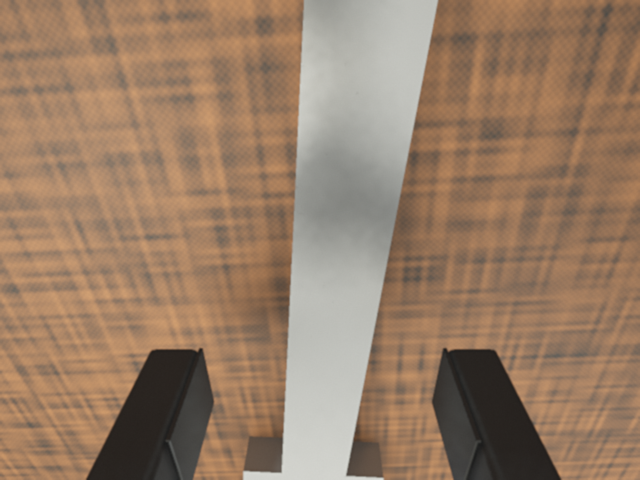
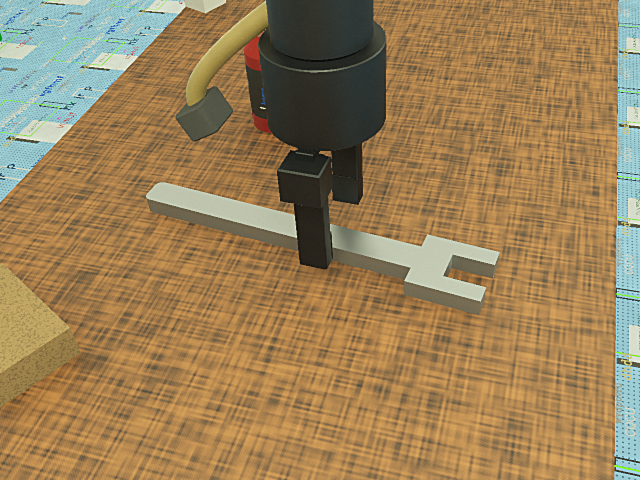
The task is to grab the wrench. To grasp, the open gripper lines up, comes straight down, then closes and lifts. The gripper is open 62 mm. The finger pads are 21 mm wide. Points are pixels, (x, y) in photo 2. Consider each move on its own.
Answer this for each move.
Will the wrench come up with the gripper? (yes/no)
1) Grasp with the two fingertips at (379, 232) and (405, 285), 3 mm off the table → no
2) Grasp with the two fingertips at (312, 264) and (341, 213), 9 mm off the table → yes
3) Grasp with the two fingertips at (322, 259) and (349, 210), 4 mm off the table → yes
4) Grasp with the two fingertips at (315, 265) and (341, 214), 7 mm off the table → yes
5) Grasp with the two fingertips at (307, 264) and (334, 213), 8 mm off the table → yes
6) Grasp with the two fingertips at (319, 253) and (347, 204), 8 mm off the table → yes
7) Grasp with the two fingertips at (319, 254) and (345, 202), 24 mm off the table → no
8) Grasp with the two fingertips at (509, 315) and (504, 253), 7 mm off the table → no
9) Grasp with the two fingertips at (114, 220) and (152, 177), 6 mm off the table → no
